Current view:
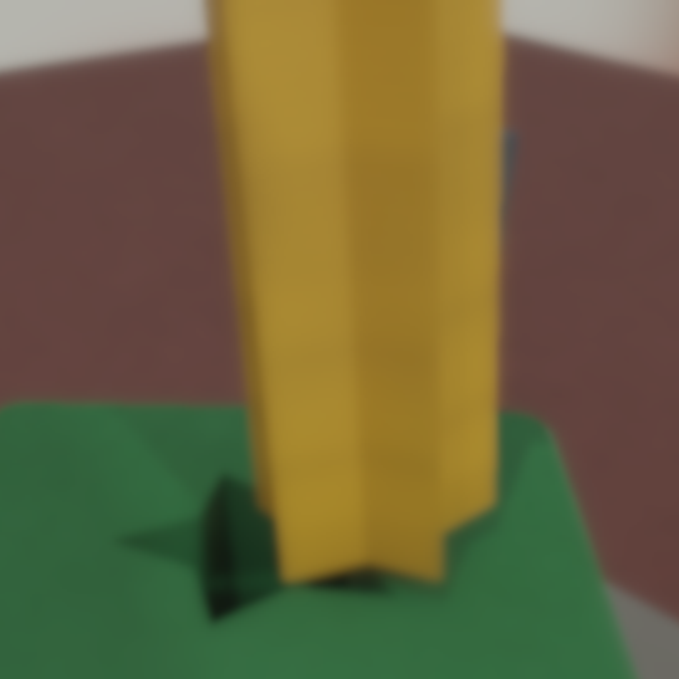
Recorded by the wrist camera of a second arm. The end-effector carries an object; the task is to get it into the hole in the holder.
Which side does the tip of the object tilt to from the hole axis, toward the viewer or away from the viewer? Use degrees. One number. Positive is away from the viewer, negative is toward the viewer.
+0.7
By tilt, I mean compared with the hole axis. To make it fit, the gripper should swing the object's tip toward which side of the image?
Left
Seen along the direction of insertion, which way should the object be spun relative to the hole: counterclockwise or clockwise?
It should be spun counterclockwise.
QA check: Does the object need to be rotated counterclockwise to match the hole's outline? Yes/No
Yes
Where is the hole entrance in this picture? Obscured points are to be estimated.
x=264, y=543
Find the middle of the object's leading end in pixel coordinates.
x=371, y=535
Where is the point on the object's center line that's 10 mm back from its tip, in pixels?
x=358, y=260
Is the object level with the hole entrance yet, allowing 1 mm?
Yes
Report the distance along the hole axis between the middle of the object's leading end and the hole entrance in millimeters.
1 mm
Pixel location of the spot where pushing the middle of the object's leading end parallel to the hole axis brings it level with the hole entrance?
x=370, y=548
